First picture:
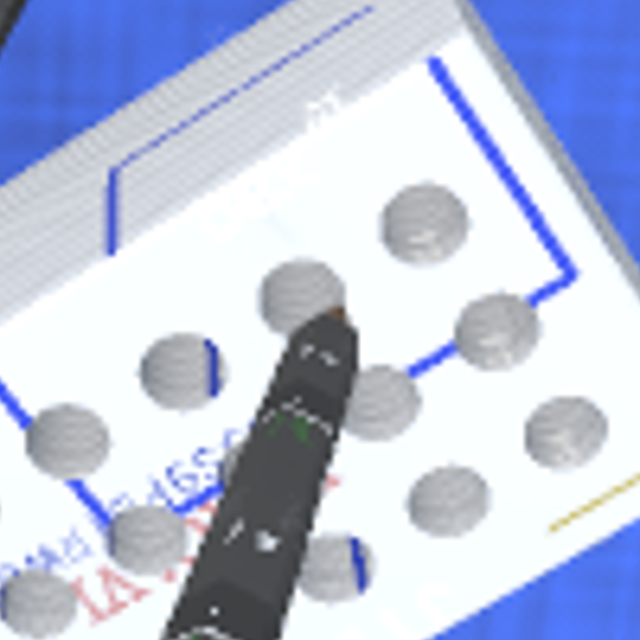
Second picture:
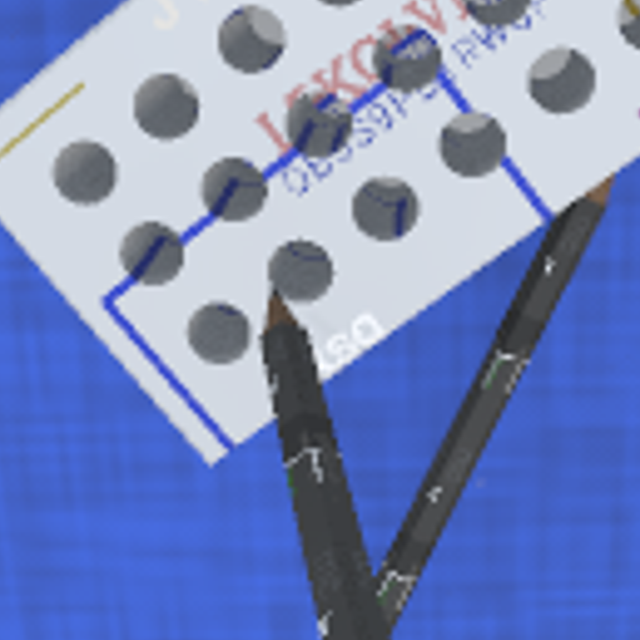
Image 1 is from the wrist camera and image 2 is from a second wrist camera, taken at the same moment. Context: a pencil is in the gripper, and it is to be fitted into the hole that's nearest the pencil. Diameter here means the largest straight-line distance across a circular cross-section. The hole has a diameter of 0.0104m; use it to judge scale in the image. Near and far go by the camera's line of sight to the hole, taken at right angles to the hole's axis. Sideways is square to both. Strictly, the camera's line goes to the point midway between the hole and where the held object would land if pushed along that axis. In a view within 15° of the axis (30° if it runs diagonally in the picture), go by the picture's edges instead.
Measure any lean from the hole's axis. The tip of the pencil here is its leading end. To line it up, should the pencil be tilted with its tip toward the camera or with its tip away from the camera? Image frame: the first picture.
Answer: Tilt it 13° with its tip toward the camera.
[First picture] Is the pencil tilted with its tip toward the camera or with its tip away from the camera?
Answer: It's tilted 13° with its tip away from the camera.
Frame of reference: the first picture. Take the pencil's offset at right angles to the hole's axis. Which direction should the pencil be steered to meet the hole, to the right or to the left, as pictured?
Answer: It should be steered to the left.
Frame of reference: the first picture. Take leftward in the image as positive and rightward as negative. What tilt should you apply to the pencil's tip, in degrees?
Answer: 8°
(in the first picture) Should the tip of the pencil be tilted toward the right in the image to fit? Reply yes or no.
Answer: no
